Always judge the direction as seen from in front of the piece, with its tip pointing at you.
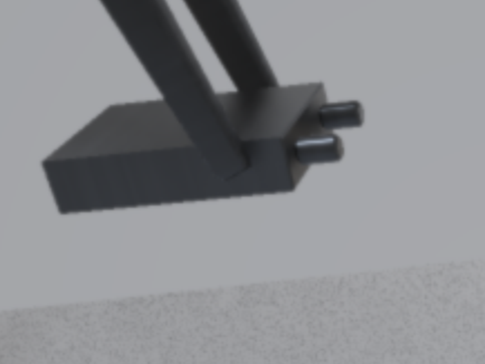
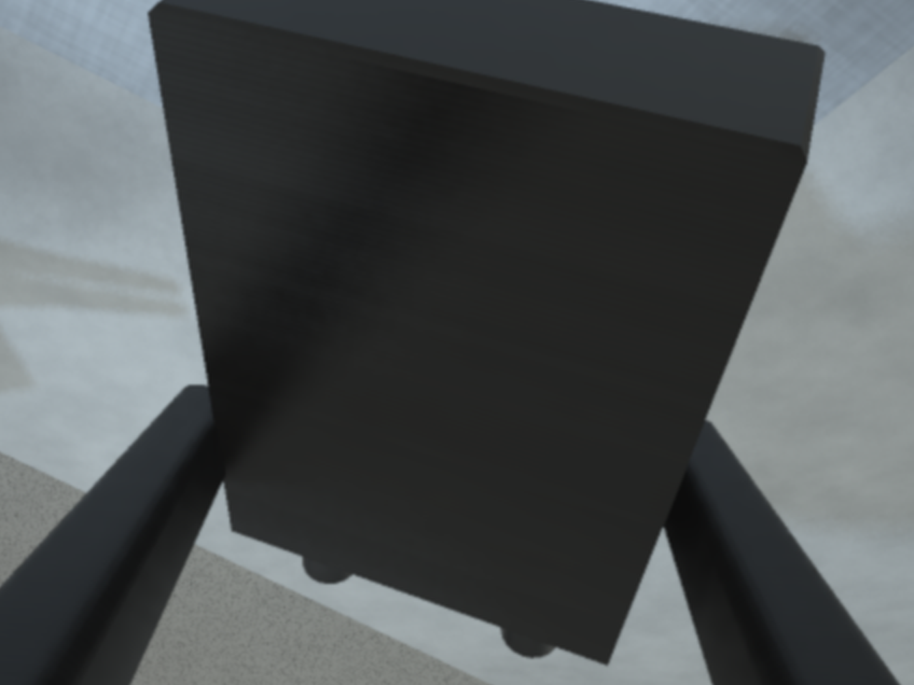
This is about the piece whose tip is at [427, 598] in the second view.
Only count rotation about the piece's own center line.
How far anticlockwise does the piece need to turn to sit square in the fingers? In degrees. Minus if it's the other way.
-17

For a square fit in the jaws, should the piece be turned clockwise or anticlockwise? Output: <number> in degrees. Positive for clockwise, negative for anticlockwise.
17
